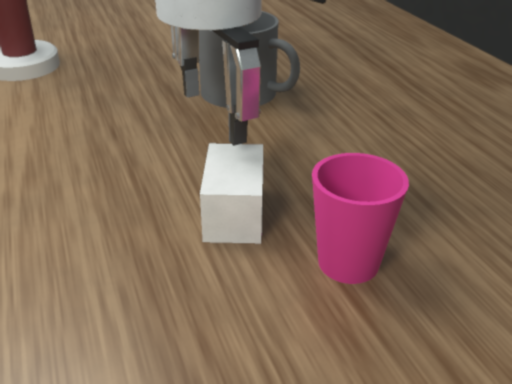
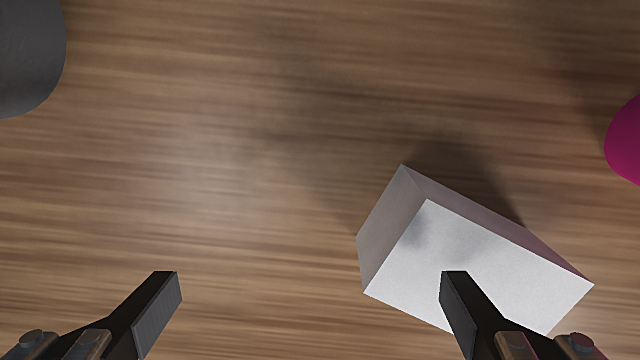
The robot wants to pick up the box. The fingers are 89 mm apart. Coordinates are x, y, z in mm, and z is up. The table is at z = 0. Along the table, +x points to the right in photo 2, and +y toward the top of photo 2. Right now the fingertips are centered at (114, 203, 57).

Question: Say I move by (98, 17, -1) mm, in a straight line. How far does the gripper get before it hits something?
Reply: About 77 mm

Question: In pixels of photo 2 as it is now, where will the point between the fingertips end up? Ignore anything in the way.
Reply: (612, 244)

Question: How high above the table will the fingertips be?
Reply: 56 mm

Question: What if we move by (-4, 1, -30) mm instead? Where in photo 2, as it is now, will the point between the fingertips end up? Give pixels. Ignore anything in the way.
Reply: (304, 238)

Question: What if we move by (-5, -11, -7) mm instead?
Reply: (295, 299)
